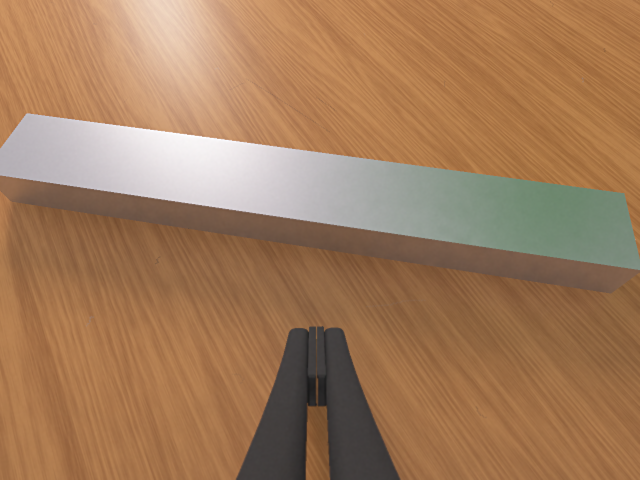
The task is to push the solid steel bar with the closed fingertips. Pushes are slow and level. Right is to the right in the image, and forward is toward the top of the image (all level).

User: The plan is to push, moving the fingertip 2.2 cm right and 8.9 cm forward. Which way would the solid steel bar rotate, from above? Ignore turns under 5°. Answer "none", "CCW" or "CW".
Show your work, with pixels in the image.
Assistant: The push goes from (316, 338) to (367, 141).
In the image, it goes mostly up.
The center of mass is at (300, 197).
The push's line passes right of the center of mass.
Pushing up, right of the center of mass, turns it counterclockwise.
Answer: CCW
